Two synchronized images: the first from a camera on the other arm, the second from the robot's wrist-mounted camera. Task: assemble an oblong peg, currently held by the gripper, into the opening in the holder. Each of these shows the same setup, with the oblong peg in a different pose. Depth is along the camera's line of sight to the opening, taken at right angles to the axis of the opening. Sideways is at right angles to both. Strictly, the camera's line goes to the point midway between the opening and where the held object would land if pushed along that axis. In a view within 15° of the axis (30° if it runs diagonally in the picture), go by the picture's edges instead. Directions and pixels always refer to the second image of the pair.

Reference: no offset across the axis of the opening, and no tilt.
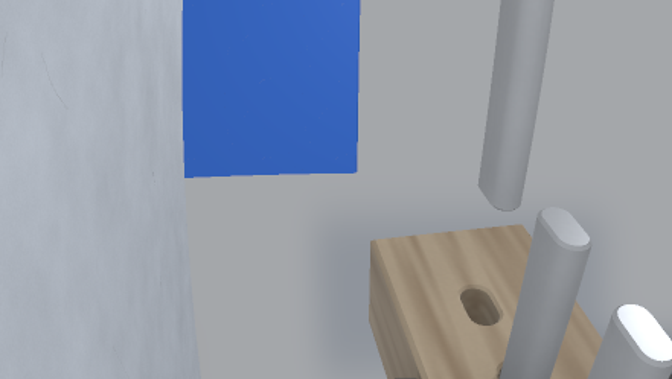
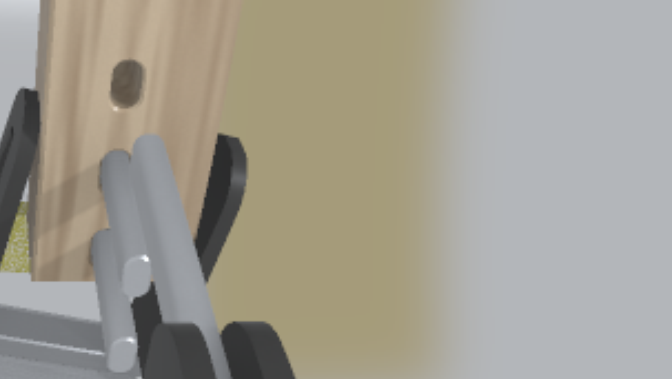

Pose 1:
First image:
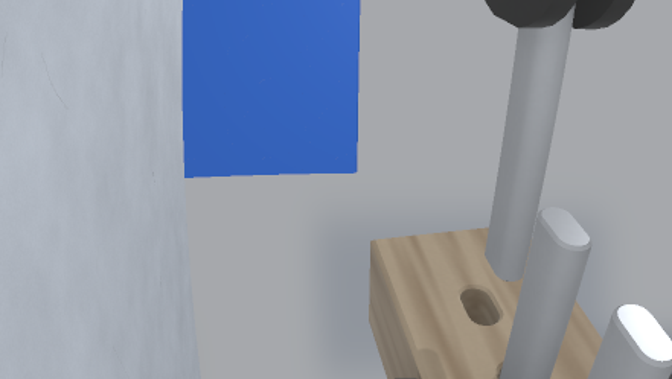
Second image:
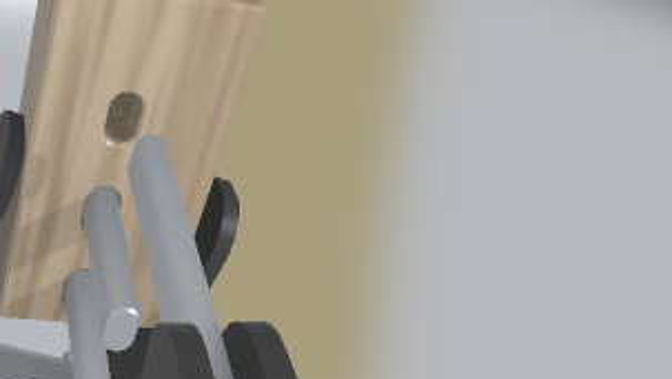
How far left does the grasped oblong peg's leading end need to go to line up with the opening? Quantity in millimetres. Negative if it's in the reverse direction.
2
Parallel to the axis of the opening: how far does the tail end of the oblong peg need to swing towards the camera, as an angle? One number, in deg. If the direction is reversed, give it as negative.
0
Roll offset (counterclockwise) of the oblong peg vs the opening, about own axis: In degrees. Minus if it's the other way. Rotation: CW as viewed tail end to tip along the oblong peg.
-1

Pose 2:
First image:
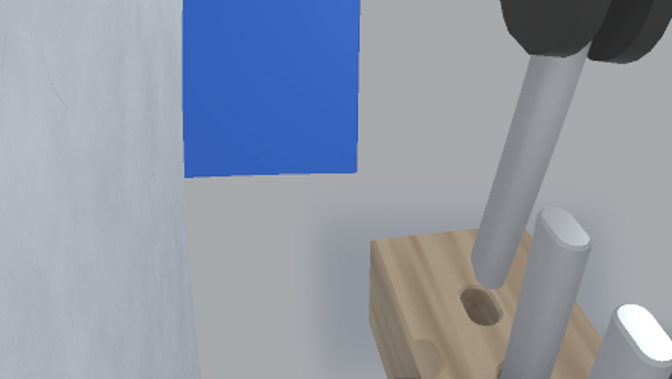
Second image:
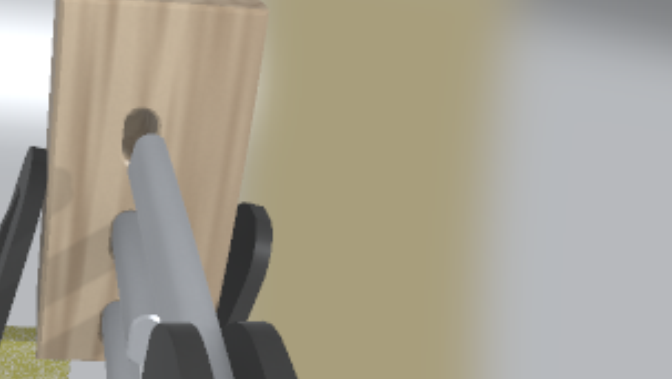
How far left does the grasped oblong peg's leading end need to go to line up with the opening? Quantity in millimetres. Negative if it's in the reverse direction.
0
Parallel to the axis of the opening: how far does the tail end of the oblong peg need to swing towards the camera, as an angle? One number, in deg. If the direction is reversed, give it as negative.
9
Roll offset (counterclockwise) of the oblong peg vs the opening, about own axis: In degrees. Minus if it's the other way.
-8

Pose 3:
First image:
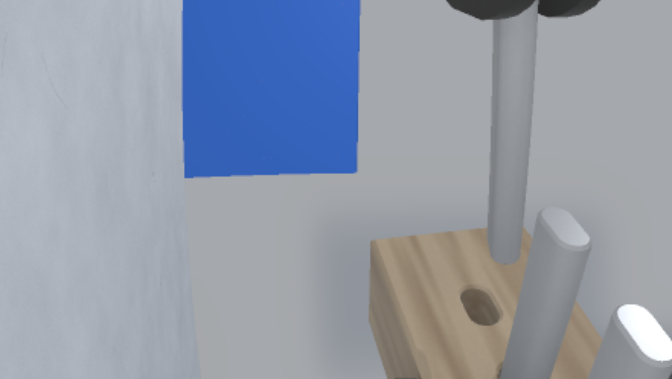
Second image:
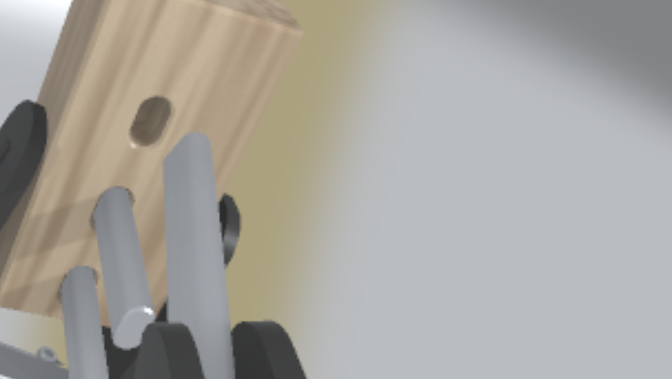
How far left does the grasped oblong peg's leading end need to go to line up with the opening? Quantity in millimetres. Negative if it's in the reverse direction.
4
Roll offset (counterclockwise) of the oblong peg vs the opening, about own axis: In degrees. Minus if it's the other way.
-13

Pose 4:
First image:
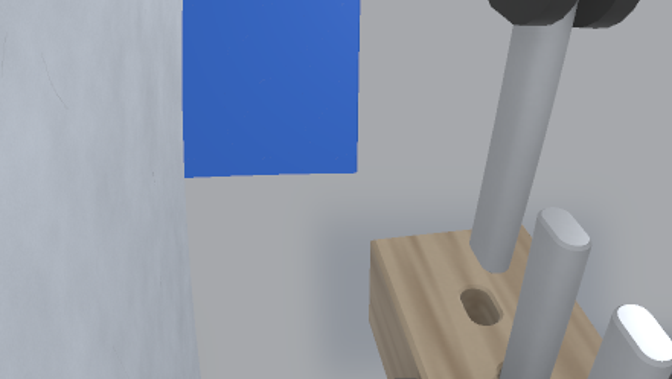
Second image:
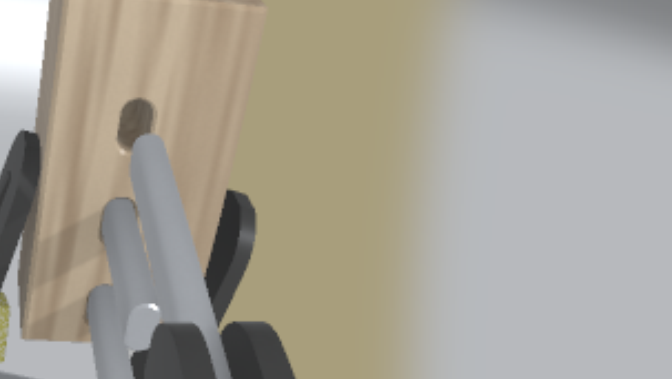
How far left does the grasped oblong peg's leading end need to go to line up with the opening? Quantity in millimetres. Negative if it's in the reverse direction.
0
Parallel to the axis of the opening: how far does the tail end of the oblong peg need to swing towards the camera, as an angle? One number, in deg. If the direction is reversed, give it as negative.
6
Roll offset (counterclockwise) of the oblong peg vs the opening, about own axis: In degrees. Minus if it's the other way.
3

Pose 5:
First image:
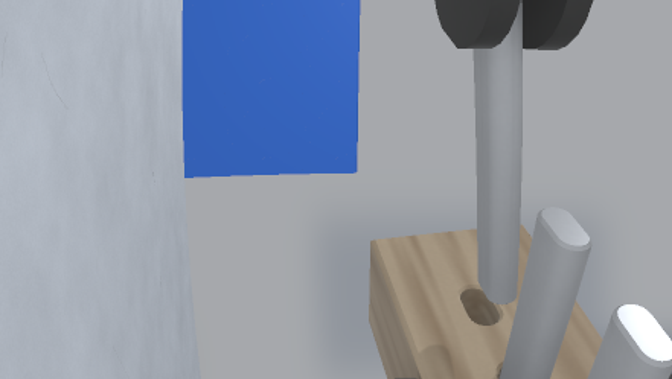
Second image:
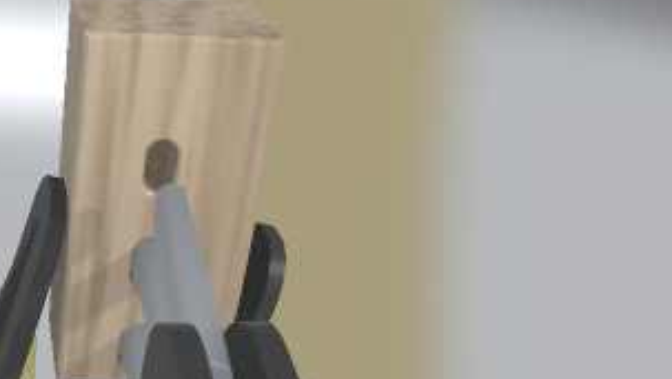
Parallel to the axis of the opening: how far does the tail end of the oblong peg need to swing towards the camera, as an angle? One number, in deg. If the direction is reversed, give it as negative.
-7
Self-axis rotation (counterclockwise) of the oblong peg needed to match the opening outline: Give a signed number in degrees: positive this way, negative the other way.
2
